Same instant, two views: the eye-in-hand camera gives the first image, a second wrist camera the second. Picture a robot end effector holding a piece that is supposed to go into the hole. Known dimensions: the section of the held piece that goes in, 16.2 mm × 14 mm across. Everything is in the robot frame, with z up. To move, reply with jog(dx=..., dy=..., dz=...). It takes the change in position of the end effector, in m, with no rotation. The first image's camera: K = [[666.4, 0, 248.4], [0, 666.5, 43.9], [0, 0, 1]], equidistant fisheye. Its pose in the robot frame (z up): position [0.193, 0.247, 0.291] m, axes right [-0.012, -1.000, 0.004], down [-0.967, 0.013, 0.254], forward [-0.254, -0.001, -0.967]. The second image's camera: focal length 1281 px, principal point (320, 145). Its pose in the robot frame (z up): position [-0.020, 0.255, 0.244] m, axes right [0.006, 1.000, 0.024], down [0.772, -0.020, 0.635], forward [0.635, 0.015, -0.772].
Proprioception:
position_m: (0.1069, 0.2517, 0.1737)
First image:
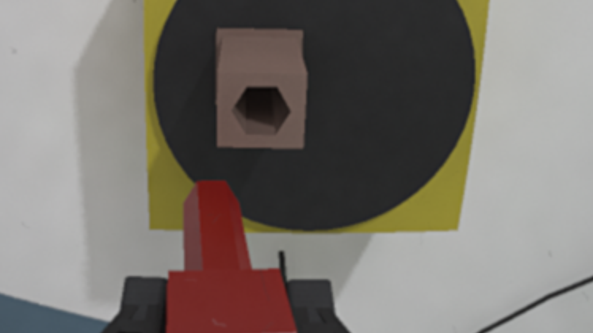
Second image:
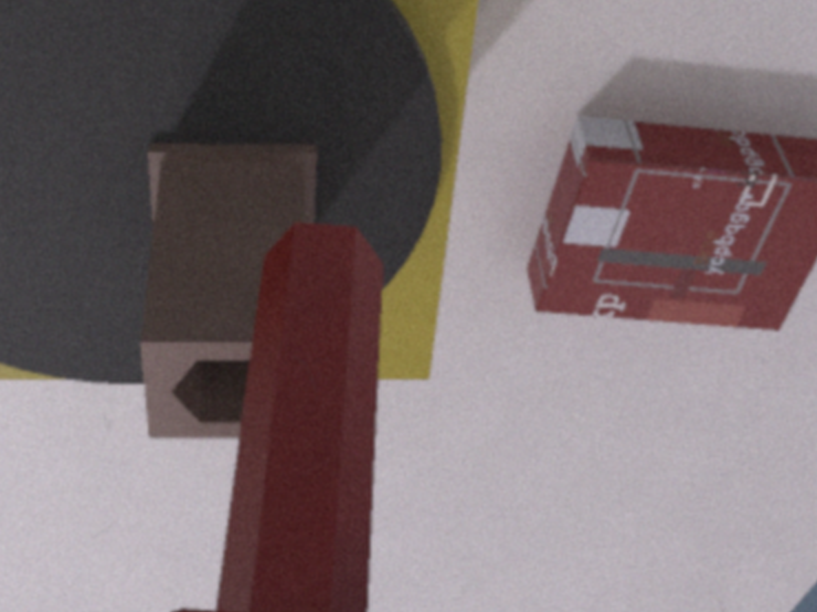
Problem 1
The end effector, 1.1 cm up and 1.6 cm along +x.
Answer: jog(dx=0.0160, dy=0.0000, dz=0.0110)
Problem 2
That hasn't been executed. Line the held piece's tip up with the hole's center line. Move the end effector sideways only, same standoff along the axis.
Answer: jog(dx=0.0280, dy=-0.0147, dz=0.0000)
